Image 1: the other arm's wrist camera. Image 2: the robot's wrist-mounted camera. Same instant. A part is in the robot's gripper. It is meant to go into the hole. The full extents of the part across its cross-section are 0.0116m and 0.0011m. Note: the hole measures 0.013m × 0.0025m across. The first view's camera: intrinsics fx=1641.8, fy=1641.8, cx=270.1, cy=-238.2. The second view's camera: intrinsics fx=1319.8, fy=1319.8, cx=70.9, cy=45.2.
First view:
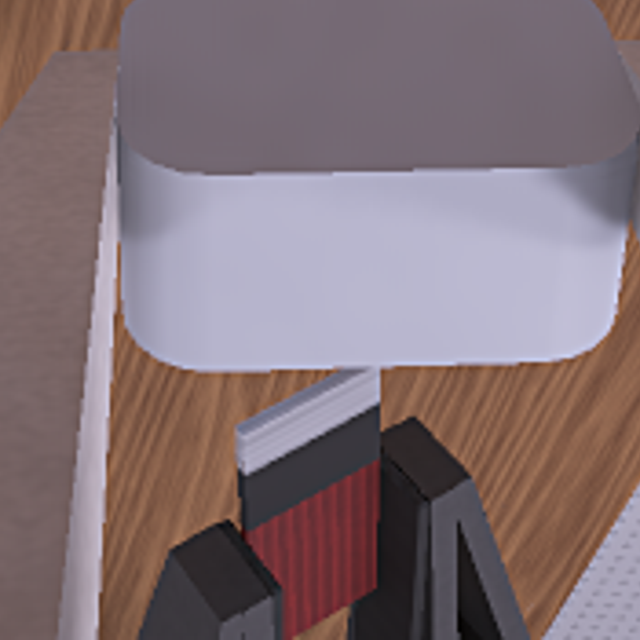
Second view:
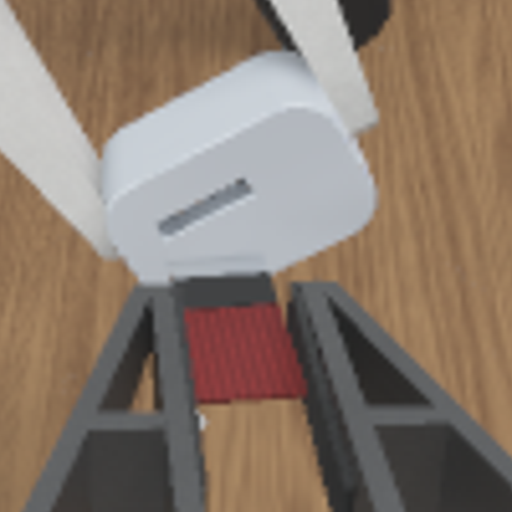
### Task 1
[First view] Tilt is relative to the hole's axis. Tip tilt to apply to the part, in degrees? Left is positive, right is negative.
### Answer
-2°
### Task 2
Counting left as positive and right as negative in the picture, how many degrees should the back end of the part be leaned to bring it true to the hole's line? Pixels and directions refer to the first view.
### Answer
2°
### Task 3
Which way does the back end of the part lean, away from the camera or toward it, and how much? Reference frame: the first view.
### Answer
Away from the camera, 2 degrees.
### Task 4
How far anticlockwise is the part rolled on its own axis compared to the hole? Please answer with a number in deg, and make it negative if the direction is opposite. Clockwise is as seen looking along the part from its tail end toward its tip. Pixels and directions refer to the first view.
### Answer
-29
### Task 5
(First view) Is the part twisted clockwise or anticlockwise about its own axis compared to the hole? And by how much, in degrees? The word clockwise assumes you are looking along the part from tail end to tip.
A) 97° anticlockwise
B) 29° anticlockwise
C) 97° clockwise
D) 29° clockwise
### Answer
D
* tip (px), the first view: (309, 393)
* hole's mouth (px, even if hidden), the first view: (310, 282)
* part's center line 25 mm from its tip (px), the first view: (313, 619)
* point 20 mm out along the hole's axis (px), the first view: (303, 491)
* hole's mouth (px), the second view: (204, 210)
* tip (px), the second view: (215, 259)
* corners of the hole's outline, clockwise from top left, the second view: (155, 226), (244, 180), (253, 194), (165, 239)
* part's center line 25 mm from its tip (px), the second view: (251, 398)
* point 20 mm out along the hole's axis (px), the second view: (219, 303)
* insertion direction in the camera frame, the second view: [0.00, -0.42, 0.91]
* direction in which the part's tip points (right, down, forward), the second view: [-0.05, -0.43, 0.90]
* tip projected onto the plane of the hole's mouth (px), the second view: (207, 211)
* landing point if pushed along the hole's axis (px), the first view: (313, 277)
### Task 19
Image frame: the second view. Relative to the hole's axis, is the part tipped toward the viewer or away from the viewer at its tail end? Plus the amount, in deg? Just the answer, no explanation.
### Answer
away, 1°
